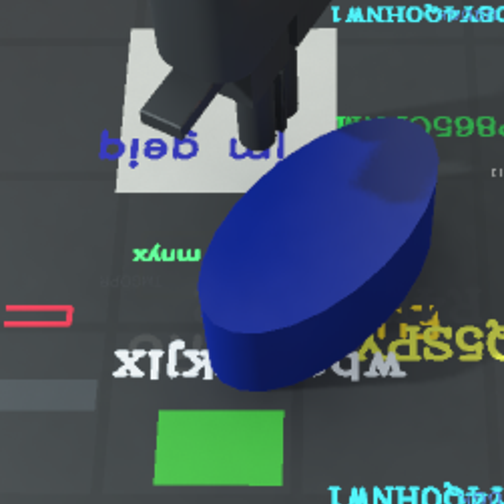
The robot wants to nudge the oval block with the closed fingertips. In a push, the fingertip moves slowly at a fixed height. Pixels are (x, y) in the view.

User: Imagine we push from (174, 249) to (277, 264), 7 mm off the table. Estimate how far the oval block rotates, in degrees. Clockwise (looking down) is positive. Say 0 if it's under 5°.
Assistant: 0
